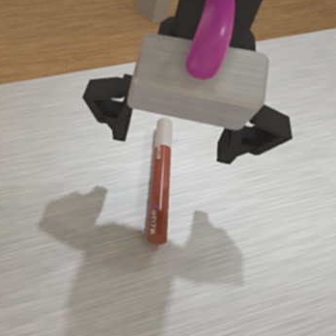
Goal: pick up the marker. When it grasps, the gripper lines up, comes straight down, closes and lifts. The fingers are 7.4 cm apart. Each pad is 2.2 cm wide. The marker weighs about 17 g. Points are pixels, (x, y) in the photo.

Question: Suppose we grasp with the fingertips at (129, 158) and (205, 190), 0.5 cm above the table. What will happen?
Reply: It's held firmly, and lifts cleanly.
